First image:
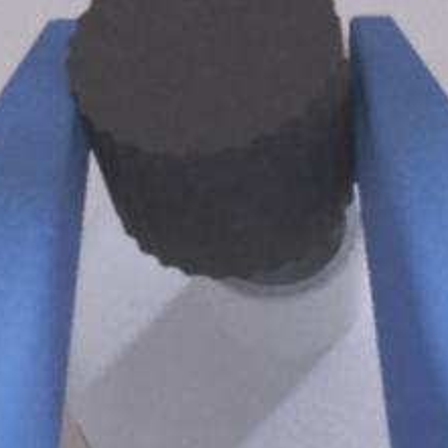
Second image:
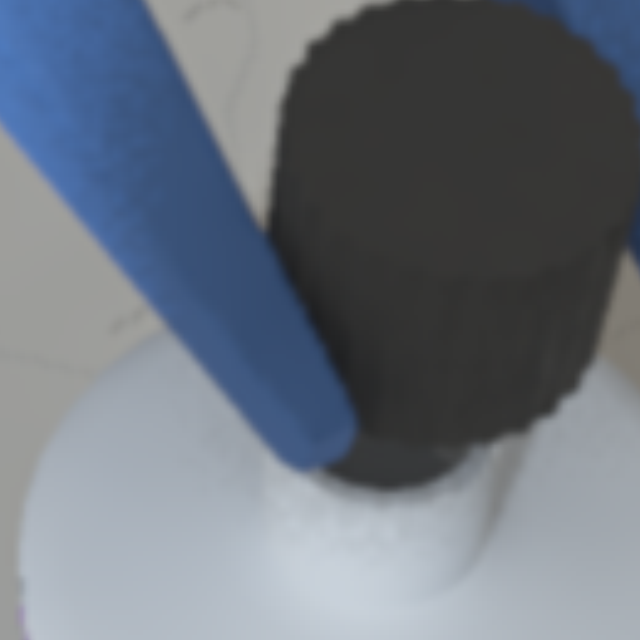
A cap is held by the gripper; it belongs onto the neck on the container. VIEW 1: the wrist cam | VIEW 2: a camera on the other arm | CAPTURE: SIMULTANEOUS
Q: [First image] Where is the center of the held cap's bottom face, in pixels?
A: (234, 171)
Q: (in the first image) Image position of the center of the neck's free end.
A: (276, 223)
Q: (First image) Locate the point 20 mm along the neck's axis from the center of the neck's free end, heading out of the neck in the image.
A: (250, 86)
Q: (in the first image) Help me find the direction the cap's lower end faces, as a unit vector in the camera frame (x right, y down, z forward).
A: [0.17, 0.64, 0.75]
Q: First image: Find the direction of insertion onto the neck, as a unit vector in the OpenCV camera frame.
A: [0.14, 0.60, 0.79]
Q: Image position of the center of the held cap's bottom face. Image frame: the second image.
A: (430, 306)
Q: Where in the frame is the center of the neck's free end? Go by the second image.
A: (385, 411)
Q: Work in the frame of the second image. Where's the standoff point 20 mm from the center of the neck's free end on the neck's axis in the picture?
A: (403, 195)
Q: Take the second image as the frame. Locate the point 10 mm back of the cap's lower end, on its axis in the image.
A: (451, 200)
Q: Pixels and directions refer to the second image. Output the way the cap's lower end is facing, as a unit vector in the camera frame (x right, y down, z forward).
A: [-0.15, 0.52, 0.84]
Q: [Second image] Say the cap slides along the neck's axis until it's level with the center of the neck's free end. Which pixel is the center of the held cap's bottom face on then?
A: (421, 396)
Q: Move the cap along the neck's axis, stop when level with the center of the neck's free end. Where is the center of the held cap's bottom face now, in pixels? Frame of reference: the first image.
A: (246, 226)
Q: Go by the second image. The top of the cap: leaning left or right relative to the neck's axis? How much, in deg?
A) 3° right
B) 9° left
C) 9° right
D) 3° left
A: A
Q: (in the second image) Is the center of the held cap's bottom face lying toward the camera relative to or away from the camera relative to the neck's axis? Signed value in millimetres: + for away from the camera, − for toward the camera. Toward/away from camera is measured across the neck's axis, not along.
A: 1.4
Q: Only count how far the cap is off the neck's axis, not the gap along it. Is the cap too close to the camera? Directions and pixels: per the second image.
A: No.
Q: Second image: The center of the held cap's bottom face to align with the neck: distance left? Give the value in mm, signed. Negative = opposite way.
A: 2.1
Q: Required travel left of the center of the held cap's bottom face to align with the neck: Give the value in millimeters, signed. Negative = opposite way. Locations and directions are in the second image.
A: 2.1
